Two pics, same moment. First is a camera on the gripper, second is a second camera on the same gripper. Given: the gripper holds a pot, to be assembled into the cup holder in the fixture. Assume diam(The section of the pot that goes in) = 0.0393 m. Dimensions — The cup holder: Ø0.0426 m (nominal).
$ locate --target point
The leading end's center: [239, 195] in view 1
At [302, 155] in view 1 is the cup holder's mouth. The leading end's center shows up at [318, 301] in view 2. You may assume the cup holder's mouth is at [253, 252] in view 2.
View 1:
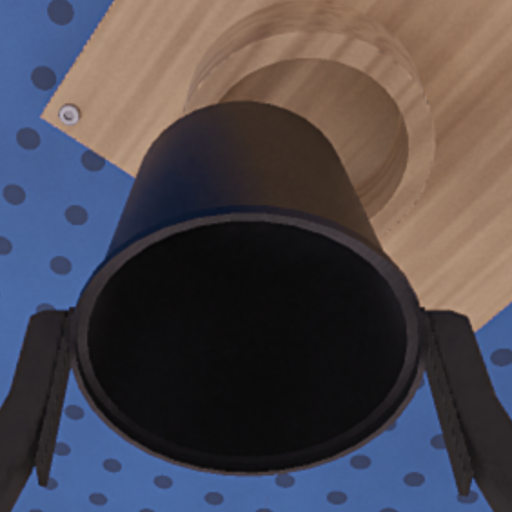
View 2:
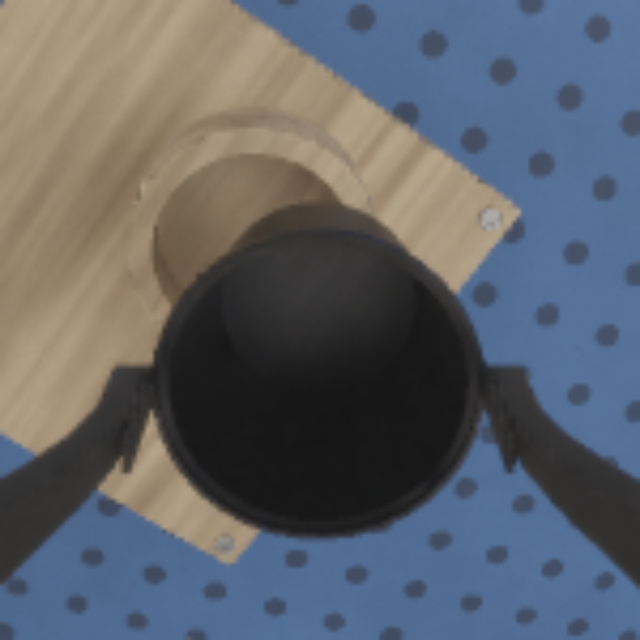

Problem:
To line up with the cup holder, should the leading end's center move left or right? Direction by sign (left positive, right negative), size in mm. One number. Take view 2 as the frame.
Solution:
+12
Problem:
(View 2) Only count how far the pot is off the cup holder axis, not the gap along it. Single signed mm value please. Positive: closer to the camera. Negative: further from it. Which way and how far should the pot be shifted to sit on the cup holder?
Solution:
3
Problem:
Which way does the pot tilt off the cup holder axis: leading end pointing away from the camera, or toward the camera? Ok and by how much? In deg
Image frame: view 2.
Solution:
away, 4°
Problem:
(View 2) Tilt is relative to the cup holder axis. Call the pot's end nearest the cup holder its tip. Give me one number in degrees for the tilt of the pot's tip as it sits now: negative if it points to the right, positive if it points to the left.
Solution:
-3°
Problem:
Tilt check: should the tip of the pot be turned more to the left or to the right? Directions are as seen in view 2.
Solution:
left
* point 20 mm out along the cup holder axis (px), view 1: [304, 202]
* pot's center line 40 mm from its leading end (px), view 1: [243, 337]
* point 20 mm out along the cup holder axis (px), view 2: [253, 287]
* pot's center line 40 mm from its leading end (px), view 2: [318, 382]
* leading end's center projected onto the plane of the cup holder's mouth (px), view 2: [312, 261]
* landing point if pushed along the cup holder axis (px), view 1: [243, 144]
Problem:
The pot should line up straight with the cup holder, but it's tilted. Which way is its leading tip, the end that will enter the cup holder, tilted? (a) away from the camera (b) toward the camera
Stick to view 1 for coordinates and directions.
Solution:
b
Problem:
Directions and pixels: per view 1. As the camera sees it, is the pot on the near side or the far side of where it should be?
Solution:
the near side
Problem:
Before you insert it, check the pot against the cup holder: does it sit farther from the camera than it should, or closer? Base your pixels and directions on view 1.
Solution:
Closer
